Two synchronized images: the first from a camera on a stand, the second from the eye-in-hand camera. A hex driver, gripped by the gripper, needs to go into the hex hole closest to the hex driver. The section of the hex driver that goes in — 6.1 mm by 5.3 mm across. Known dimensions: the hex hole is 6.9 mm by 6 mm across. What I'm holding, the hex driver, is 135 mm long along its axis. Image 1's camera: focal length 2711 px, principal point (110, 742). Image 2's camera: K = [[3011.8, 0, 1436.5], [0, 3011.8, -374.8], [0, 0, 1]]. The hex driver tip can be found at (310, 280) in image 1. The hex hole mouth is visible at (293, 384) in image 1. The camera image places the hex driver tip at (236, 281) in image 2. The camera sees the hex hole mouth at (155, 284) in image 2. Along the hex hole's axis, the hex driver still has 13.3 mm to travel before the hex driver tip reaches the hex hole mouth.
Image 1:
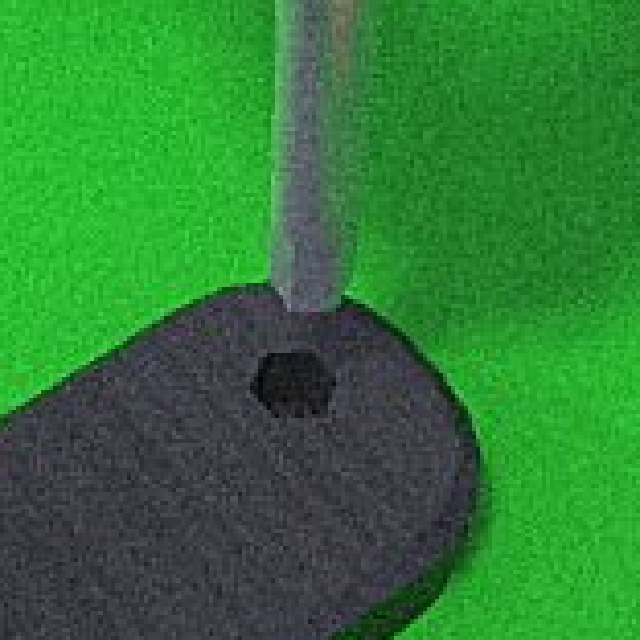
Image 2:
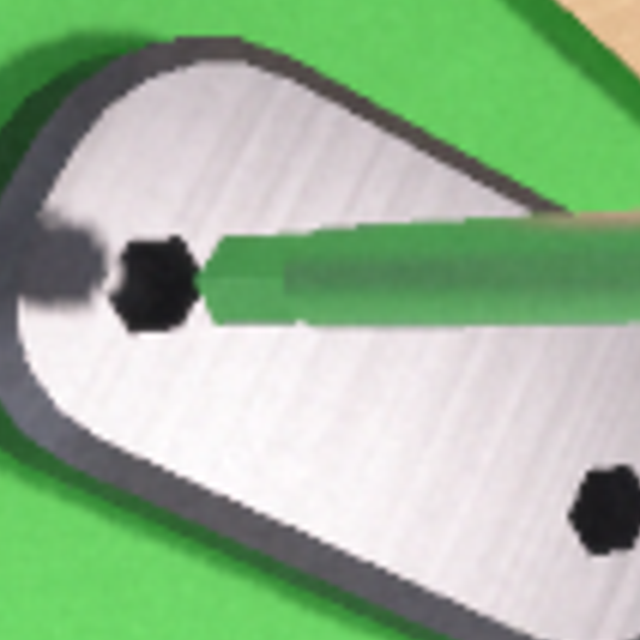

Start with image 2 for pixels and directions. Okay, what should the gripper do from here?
Swing the hex driver's rear end 8° towards the camera, pivoting on its tip. Turn it 6° counterclockwise, as seen from its rear end. Then slide it straight in.

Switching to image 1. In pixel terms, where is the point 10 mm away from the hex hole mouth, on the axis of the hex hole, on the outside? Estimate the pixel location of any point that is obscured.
(305, 309)

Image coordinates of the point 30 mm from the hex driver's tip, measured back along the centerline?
(326, 45)

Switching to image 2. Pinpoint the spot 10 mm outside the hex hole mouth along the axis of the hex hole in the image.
(219, 281)

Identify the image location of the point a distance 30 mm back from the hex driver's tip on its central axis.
(531, 270)

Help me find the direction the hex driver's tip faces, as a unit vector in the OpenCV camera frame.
[-0.79, 0.15, 0.60]

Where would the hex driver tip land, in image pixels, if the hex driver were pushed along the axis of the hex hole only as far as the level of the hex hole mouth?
(151, 286)

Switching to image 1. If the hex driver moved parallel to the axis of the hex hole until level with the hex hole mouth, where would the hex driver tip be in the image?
(294, 381)
